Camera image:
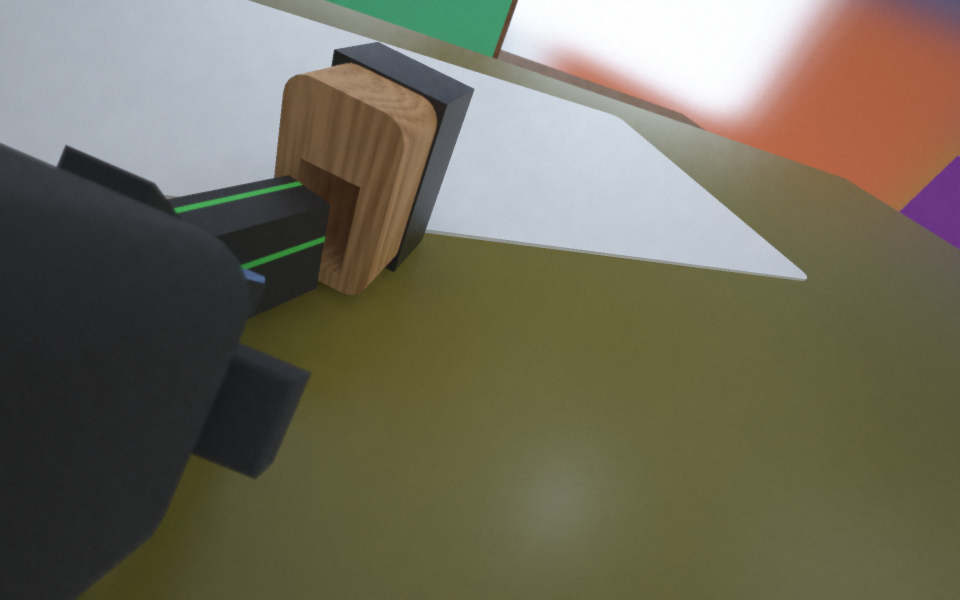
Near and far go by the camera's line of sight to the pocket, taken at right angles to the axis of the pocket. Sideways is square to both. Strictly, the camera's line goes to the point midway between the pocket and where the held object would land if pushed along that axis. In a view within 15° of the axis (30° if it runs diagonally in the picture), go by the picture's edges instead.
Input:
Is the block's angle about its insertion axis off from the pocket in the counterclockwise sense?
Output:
Yes.
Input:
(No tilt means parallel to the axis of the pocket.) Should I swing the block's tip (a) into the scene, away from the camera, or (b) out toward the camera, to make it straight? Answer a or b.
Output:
a
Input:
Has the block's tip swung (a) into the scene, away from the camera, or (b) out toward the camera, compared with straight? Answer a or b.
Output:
b
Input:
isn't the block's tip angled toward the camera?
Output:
yes
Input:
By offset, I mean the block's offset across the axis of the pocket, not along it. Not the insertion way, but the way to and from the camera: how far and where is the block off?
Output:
5.6 mm too far from the camera
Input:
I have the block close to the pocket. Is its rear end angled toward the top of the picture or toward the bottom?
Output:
Top
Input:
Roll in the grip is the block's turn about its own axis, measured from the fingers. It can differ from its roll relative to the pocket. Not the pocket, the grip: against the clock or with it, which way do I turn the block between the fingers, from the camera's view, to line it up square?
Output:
with
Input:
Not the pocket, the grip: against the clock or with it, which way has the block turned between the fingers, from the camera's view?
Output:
against
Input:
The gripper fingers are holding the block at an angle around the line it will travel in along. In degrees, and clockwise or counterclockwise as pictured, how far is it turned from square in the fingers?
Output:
1.8 degrees, counterclockwise
